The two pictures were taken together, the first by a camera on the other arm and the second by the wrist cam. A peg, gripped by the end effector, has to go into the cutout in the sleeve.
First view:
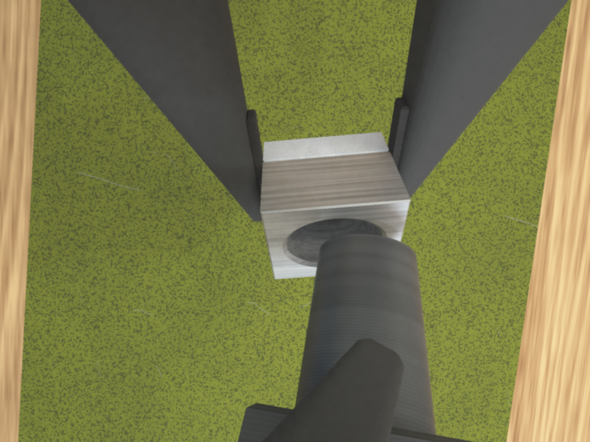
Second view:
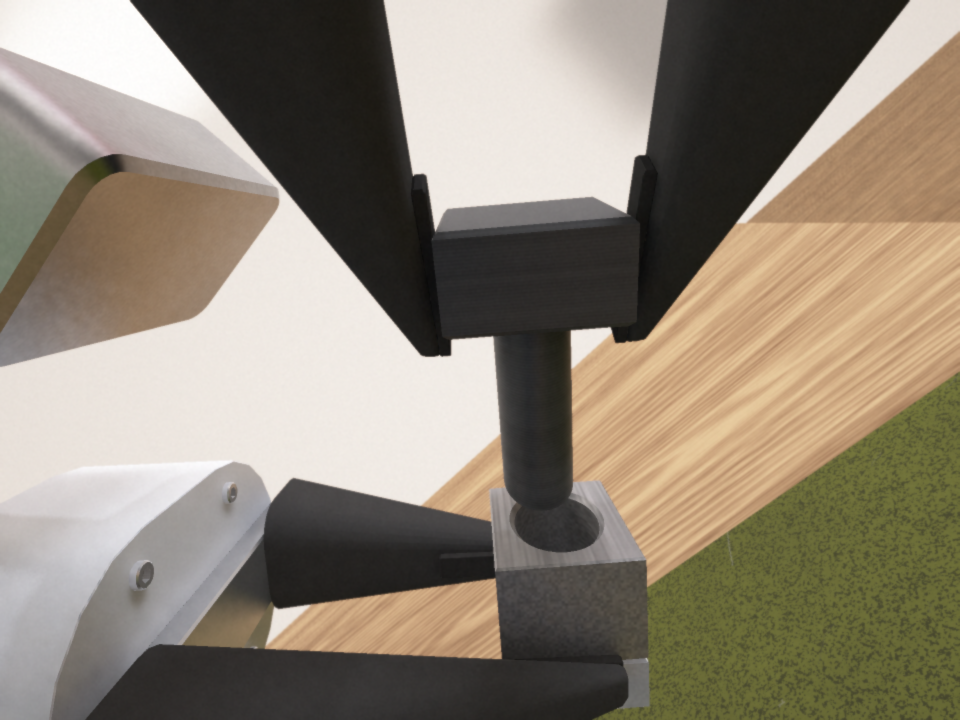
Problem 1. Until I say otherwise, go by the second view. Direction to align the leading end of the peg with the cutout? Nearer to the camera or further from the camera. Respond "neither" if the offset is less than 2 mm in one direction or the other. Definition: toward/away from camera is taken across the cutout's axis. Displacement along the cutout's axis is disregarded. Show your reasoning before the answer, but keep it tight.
The second view: tip at x=537, y=477, cutout at x=555, y=517
The first view: tip at x=366, y=255, cutout at x=334, y=245
Let g be the gap along the axis, d the offset away from the second view's camera, and s the offset to the right in the second view
s ≈ -3.3 mm
In the second view it looks 8.5 mm out along the axis: 0.89 g + 0.46 d + 0.01 s = 8.5
In the first view it looks 7.1 mm across the axis (right is positive): 0.97 d - 0.22 s = 7.1
Solving: g = 6.2 mm, d = 6.6 mm
Answer: Nearer
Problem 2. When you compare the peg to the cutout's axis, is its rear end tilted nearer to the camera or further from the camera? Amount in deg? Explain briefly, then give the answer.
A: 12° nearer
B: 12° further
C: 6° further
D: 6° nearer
If it were straight, the peg would be seen about 67° from end-on
It's seen about 55° from end-on
Its rear end leans 67 - 55 = 12° nearer to the camera, so its tip points further from the camera
Answer: A
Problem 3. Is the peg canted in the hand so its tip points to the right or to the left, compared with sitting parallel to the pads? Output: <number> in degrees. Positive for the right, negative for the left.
0
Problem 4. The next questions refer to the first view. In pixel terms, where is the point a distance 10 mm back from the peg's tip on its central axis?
x=365, y=291
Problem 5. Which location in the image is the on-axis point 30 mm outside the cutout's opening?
x=353, y=363
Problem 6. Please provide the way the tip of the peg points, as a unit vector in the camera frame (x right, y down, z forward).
[0.17, -0.70, 0.69]
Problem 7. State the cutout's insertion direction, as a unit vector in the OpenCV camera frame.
[-0.04, -0.71, 0.71]
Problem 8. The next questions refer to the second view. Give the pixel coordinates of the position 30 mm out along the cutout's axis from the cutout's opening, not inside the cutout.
x=548, y=376
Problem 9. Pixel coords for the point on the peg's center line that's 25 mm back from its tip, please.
x=533, y=372
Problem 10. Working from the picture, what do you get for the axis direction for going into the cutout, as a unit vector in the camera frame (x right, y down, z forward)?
[0.08, 0.98, 0.18]
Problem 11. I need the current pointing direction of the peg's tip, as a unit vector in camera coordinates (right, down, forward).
[0.08, 0.92, 0.38]
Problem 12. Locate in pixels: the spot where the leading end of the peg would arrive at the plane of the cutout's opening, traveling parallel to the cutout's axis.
x=539, y=503
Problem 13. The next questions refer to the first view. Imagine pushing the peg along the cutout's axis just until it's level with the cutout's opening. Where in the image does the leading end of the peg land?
x=361, y=236
